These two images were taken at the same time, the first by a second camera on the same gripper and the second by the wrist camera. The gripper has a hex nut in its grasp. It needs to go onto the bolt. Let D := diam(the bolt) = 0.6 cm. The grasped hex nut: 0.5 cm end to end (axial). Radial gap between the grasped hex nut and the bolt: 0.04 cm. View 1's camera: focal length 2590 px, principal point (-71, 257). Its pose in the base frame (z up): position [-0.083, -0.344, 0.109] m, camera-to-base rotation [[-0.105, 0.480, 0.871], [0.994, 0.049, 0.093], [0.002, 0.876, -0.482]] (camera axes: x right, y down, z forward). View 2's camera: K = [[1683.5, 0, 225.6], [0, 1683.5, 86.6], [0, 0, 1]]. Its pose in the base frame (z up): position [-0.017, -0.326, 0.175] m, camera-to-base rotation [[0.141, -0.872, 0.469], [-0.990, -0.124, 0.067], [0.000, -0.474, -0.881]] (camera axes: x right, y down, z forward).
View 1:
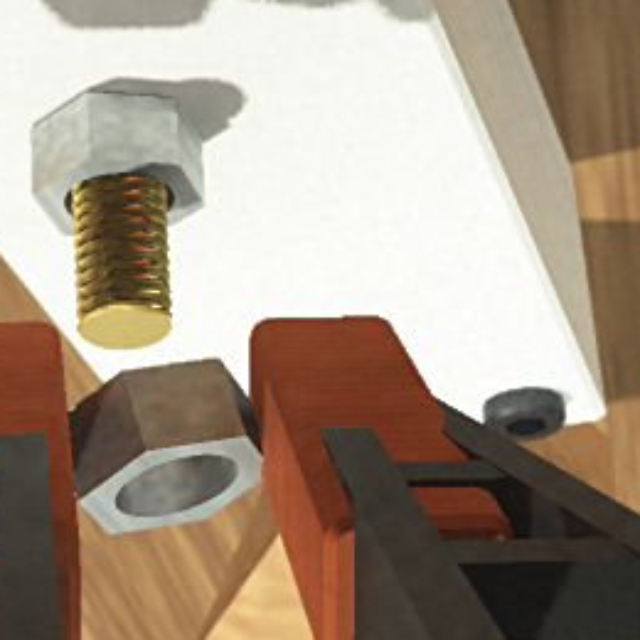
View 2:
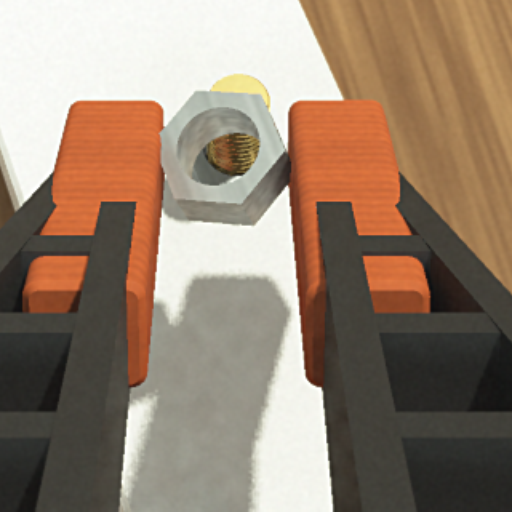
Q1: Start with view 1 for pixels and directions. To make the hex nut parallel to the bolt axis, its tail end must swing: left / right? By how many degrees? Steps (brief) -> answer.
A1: Leading end at (150, 404)
10 mm back along its center line: (202, 568)
If it were straight, that would be at (159, 575)
The difference has a component of 44.1 px right
At about 19.1 px/mm, that's 44.1 / 19.1 = 2.3 mm
Its tail end leans asin(2.3 / 10) = 13° that way, so its leading end points left
Final answer: 13 degrees left

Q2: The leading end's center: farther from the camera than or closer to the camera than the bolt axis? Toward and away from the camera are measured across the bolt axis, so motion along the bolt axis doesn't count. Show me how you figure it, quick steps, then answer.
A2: View 1: leading end at (150, 404), bolt at (124, 330)
View 2: leading end at (232, 170), bolt at (238, 100)
Let g be the gap along the axis, d the offset away from view 1's camera, and s the offset to the right in view 1
s ≈ 1.3 mm
In view 1 it looks 4.0 mm out along the axis: 0.89 g + 0.46 d = 4.0
In view 2 it looks -5.9 mm out along the axis: 0.47 g + 0.88 d - 0.06 s = -5.9
Solving: g = 10.9 mm, d = -12.5 mm
Final answer: Closer
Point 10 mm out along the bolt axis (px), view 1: (131, 482)
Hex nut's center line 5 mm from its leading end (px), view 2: (218, 146)
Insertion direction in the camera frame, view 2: [0.00, 0.47, 0.88]
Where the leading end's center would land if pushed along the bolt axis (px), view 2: (232, 223)
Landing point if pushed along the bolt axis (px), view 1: (142, 230)
